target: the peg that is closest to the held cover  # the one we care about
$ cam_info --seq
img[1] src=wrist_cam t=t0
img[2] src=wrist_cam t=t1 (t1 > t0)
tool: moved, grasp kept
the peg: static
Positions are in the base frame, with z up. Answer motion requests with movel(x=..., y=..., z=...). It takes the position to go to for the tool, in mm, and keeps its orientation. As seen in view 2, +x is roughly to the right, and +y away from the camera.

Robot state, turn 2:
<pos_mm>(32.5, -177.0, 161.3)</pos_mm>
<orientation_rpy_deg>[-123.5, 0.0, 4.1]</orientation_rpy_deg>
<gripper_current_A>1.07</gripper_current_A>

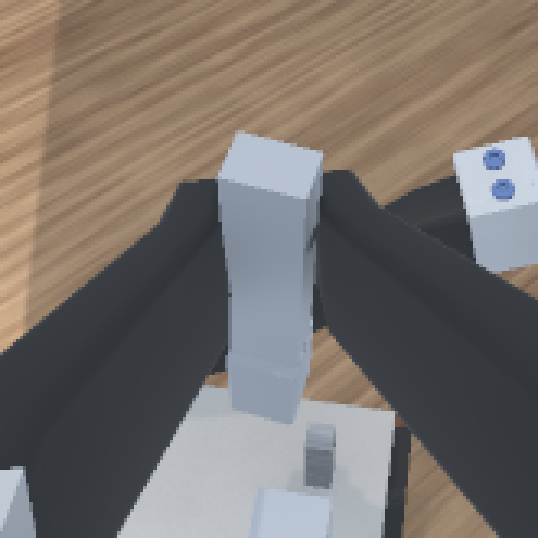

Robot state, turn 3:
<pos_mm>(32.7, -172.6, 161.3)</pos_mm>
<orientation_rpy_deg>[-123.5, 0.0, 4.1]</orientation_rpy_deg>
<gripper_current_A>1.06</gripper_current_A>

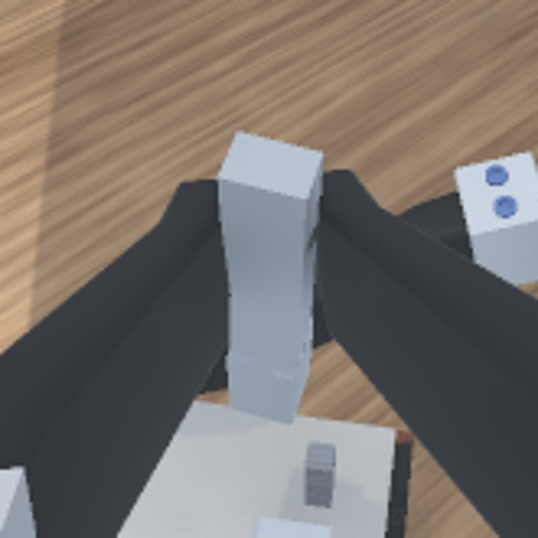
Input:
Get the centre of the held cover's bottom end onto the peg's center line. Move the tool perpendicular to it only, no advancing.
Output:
movel(x=42.0, y=-174.2, z=161.3)
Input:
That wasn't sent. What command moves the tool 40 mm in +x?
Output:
movel(x=72.7, y=-172.6, z=161.3)
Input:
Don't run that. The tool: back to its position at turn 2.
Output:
movel(x=32.5, y=-177.0, z=161.3)
